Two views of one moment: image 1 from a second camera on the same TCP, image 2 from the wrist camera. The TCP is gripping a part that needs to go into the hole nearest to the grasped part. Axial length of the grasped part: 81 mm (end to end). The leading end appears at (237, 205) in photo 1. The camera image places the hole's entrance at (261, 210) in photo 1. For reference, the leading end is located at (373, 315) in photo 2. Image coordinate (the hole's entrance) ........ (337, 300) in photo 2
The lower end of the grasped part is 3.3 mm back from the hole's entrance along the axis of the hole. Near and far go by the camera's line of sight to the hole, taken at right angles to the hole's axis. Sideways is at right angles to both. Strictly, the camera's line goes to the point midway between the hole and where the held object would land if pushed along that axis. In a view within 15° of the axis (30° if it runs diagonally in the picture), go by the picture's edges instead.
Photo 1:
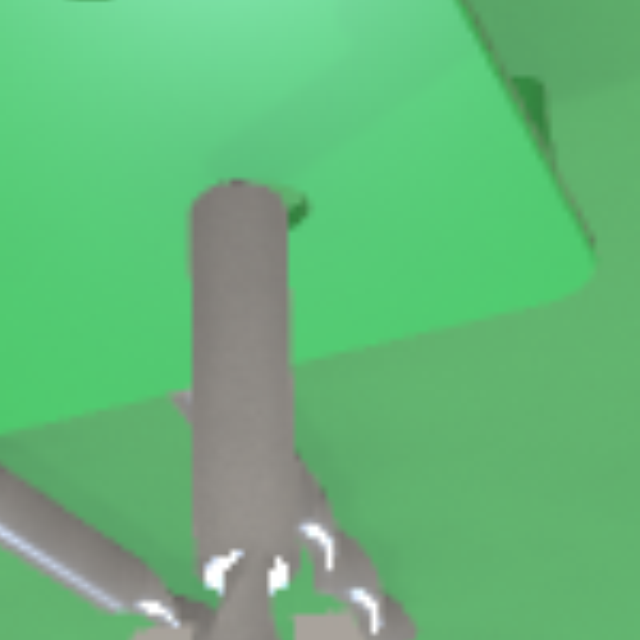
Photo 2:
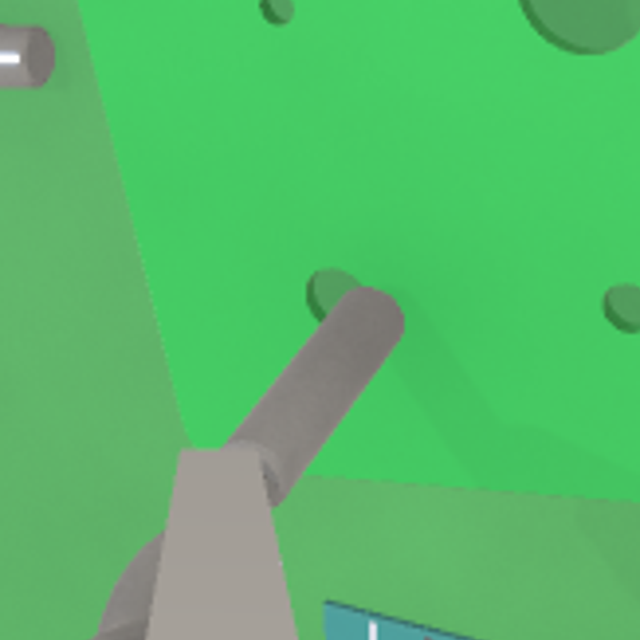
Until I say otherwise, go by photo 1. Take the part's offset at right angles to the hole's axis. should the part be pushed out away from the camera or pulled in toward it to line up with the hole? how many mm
pushed out away from the camera, 6.0 mm
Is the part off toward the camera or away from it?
toward
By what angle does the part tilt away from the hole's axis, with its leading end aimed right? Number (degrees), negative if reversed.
+1
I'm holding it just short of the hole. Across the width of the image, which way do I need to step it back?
To the right.
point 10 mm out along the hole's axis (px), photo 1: (267, 308)
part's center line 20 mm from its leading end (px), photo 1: (242, 399)
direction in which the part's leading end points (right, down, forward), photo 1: [0.00, -0.85, 0.53]
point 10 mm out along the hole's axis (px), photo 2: (297, 338)
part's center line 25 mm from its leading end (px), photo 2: (291, 423)
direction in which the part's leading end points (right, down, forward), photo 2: [0.43, -0.49, 0.76]
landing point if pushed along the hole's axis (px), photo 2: (385, 303)
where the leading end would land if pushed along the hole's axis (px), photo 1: (236, 172)
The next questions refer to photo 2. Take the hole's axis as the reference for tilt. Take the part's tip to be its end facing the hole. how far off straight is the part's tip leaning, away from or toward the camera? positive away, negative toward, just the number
+4°
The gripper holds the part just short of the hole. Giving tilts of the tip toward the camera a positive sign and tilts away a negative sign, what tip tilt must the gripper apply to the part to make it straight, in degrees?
+4°
